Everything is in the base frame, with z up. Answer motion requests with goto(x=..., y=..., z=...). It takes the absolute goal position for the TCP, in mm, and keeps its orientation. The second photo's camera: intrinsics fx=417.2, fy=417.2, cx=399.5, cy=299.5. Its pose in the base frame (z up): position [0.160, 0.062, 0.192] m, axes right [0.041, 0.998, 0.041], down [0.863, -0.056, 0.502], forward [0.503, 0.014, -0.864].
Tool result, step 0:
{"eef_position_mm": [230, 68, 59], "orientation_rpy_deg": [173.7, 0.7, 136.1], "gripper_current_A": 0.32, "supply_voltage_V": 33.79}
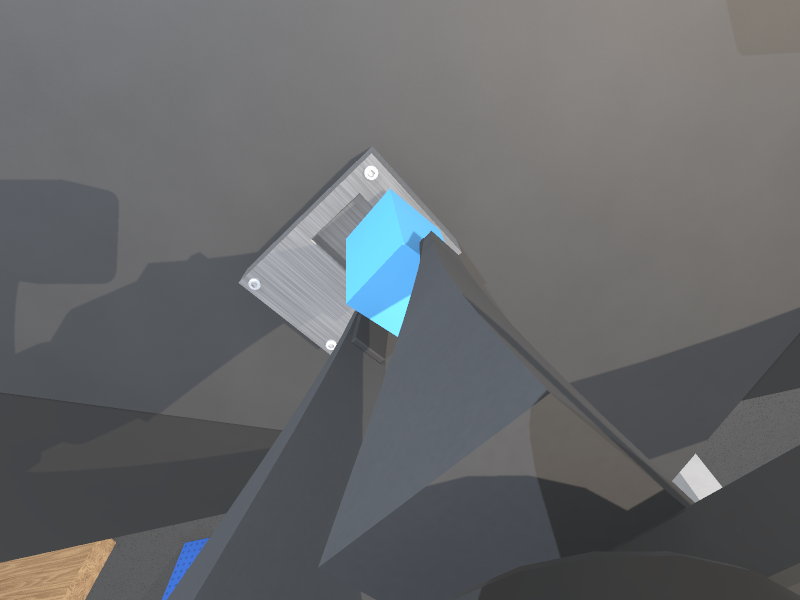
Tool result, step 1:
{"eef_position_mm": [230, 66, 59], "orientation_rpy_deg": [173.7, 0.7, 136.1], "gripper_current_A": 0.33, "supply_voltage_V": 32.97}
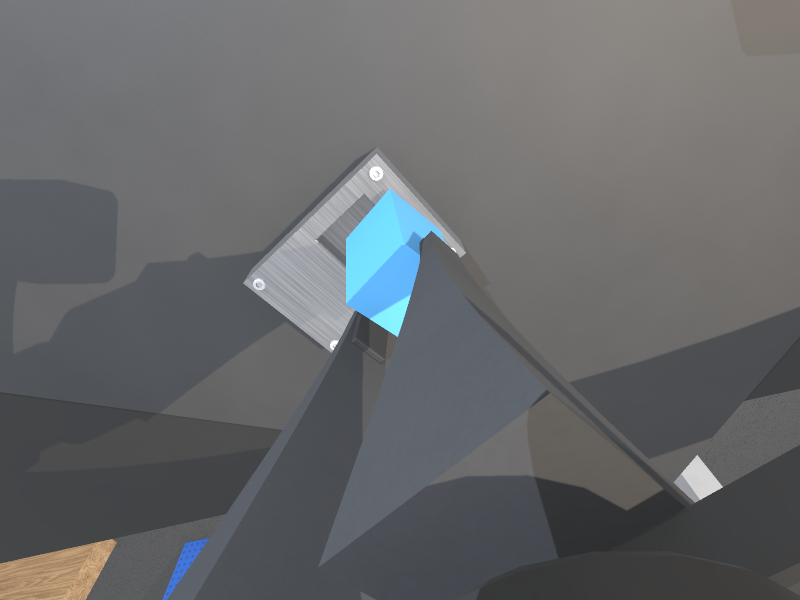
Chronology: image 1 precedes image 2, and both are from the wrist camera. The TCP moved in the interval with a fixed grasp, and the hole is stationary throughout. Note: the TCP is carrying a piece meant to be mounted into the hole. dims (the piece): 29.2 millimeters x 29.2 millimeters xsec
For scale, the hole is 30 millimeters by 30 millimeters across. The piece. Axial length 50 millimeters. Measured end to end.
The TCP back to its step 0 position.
goto(x=230, y=68, z=59)
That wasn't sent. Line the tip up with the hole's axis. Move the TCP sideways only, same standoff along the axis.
goto(x=234, y=53, z=59)
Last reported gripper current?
0.33 A
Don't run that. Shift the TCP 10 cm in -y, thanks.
goto(x=230, y=-34, z=59)
